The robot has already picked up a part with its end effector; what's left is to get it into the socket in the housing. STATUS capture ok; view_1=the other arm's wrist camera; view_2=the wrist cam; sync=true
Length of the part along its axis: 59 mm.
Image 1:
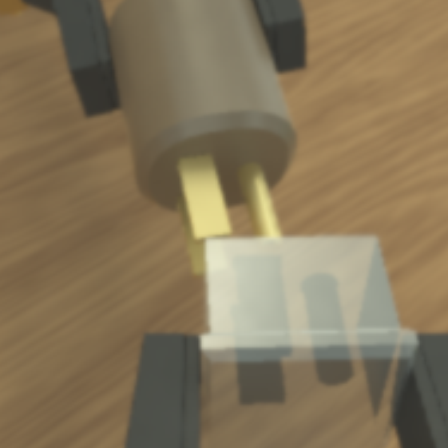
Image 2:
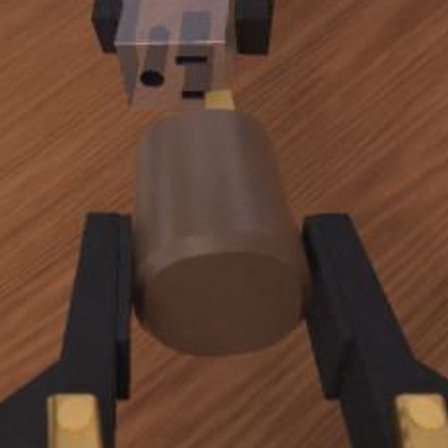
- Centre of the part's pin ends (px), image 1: x=239, y=252
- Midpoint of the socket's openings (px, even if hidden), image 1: x=285, y=286
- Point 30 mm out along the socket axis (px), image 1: x=268, y=168
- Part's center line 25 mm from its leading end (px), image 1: x=211, y=144
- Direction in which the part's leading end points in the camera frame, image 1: [0.20, 0.80, -0.56]
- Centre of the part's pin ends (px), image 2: x=198, y=116
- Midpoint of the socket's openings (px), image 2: x=174, y=79
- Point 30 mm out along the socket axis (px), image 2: x=161, y=171
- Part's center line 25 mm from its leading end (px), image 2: x=207, y=181
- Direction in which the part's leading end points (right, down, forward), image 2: [-0.01, -0.53, 0.85]
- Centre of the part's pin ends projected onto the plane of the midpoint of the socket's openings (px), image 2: x=201, y=86
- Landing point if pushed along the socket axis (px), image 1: x=244, y=297
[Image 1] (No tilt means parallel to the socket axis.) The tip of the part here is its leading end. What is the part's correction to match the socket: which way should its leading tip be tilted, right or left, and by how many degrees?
Left, 8 degrees
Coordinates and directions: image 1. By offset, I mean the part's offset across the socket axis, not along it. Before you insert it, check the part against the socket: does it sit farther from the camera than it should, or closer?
Farther
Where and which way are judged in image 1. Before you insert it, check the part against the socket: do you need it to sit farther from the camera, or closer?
Closer
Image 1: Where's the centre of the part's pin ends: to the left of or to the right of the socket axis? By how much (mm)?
7 mm left
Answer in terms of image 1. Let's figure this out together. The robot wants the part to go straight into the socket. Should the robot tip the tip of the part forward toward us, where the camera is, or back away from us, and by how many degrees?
Forward toward us, 14 degrees.
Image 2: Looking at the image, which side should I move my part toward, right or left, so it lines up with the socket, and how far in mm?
Left, 7 mm
